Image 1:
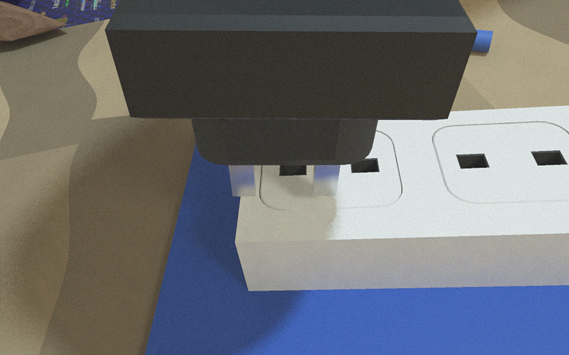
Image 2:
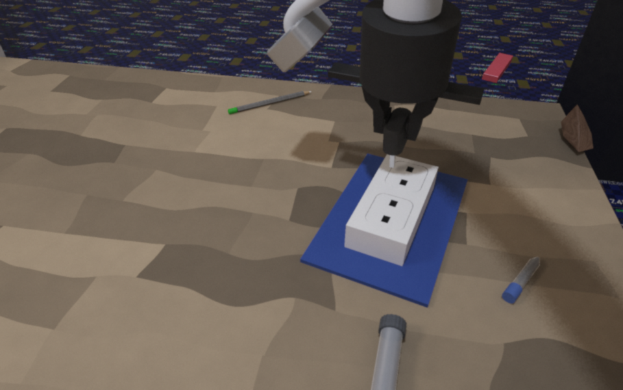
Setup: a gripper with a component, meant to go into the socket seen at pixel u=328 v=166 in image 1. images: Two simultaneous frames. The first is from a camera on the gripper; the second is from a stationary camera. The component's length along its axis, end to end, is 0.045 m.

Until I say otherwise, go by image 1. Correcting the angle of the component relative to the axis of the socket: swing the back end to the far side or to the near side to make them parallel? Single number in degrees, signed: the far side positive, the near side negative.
3
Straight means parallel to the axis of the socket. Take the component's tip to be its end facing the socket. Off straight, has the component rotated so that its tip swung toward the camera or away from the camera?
Away from the camera
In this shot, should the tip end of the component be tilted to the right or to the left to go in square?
It should be tilted to the right.
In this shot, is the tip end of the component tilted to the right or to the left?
It's tilted to the left.
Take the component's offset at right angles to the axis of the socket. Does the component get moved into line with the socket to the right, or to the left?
right
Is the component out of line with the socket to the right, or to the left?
left
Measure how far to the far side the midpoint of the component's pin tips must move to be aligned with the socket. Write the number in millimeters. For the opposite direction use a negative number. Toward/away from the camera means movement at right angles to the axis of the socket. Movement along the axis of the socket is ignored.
15.1
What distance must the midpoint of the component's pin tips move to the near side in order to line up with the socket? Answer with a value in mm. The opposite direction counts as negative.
-15.1
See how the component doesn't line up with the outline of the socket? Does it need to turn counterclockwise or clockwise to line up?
clockwise
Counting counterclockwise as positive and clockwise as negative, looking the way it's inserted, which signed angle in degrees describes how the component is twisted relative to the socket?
2°
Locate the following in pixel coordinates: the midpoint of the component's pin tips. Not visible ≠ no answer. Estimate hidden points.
[284, 191]
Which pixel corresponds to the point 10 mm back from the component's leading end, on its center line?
[284, 167]
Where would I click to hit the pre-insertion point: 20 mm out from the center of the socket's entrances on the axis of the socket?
[327, 116]
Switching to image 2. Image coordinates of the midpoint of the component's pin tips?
[395, 158]
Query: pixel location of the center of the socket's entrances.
[406, 175]
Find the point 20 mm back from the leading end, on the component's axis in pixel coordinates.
[396, 142]
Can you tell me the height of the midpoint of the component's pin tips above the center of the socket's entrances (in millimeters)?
6.7
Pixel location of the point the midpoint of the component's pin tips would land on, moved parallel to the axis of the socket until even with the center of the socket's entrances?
[394, 164]
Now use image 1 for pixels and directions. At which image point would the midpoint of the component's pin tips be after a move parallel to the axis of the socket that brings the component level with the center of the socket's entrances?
[286, 207]
